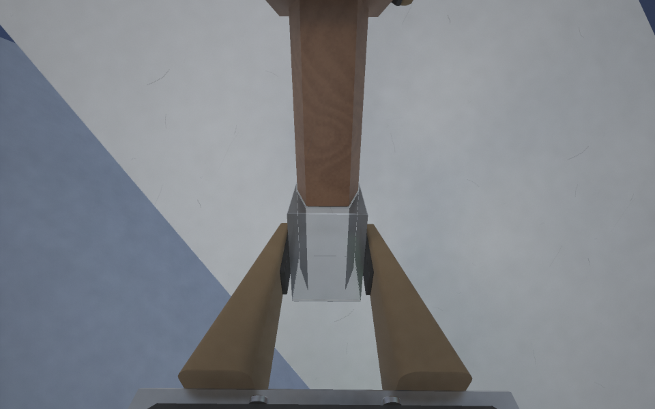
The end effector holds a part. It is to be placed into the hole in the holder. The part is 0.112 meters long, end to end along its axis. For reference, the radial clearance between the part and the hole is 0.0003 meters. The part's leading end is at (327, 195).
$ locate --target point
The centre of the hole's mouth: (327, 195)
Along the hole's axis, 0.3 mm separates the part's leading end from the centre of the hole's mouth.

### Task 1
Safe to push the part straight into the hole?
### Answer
Yes. It's lined up and straight, so slide it straight in.
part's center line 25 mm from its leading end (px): (327, 145)
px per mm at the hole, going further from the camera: 0.8
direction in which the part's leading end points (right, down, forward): [-0.01, 0.90, 0.43]
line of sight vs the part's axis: 66 degrees
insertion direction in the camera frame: [-0.01, 0.90, 0.43]
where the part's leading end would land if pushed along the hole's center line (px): (327, 196)
